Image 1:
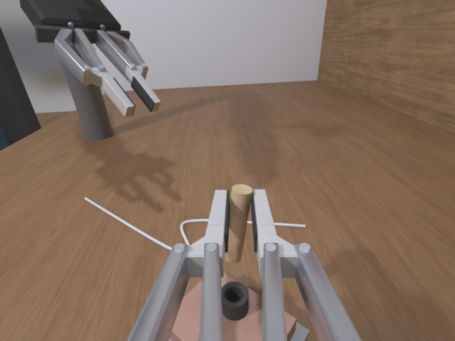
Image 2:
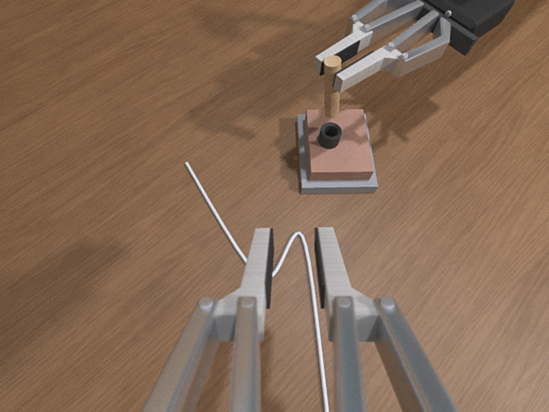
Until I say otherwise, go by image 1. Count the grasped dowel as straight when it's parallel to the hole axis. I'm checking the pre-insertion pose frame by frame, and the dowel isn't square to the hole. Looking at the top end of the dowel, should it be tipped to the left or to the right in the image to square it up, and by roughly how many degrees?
To the left, about 8°
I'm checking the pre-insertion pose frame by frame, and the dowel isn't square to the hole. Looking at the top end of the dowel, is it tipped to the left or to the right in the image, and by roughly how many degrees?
To the right, about 8°
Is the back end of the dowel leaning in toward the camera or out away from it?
away
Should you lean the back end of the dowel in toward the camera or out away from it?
toward
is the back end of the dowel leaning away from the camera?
yes
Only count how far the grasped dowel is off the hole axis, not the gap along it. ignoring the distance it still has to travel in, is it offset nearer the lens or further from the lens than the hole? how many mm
further from the lens, 6.5 mm
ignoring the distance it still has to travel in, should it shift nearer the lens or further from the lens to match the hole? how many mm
nearer the lens, 6.5 mm
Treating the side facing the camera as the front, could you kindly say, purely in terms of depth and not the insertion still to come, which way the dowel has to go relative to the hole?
Toward the front
